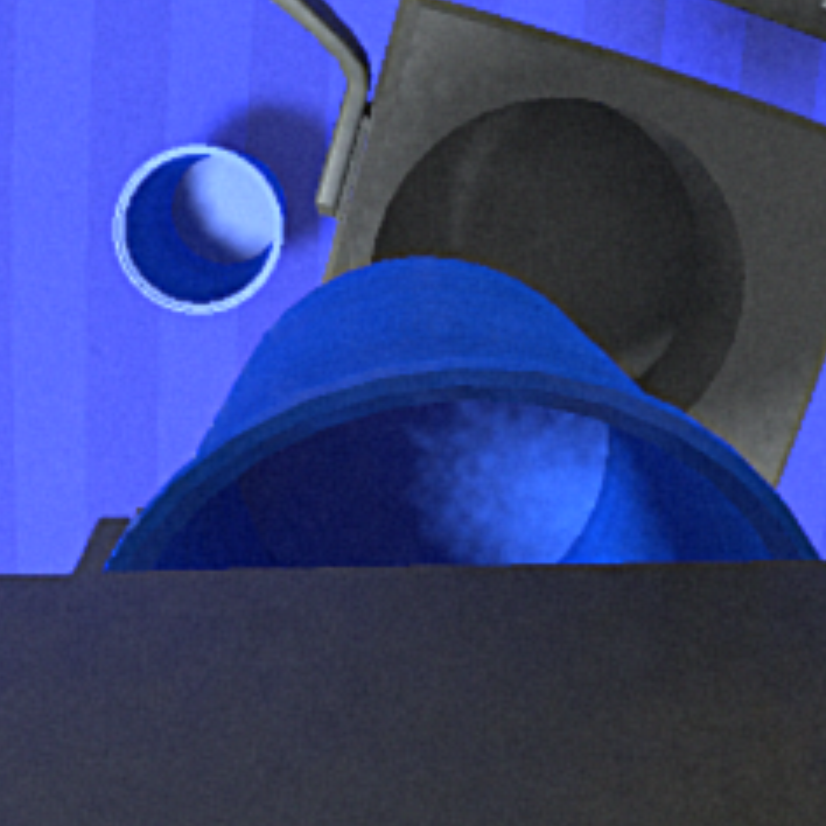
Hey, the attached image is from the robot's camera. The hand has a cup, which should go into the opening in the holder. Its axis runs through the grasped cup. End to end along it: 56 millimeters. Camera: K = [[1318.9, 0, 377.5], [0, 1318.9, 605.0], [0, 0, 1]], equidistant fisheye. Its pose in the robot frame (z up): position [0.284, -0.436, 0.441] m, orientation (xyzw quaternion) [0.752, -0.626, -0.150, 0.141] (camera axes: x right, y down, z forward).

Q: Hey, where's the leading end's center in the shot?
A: (422, 449)
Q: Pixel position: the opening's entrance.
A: (560, 287)
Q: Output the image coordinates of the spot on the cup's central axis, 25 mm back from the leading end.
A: (436, 551)
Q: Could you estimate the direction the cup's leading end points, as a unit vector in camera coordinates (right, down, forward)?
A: [-0.02, -0.45, 0.89]
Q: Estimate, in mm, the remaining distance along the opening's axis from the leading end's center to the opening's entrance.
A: Hard to tell when looking along the axis: probably 22 to 39 mm. A side view would help.
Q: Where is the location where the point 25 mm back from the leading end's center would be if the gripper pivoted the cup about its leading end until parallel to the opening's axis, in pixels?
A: (438, 541)
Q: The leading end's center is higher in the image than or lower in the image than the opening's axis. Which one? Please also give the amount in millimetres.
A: Lower, 11.3 mm
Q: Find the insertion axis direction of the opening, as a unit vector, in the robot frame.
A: [0.01, 0.08, -1.00]
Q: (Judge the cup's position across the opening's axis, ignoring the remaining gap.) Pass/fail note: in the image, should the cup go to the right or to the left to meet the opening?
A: To the right
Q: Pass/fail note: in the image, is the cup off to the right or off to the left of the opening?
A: Off to the left
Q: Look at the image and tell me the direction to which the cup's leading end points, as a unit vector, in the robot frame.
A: [0.04, 0.08, -1.00]
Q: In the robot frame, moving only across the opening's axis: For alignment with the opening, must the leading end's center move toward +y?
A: No
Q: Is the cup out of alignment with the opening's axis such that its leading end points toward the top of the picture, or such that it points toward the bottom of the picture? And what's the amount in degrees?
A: Up, 2°
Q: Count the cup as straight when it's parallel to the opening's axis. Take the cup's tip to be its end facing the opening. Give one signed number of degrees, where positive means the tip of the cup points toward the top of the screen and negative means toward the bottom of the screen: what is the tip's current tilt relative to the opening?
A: 2
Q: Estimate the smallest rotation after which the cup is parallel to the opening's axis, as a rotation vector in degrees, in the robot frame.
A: [0, 2, 0]
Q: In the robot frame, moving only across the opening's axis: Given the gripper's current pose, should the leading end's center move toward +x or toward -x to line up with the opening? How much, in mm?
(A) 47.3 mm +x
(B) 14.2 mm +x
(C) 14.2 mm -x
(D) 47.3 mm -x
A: B
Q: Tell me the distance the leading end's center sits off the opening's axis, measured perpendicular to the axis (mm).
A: 21.4 mm
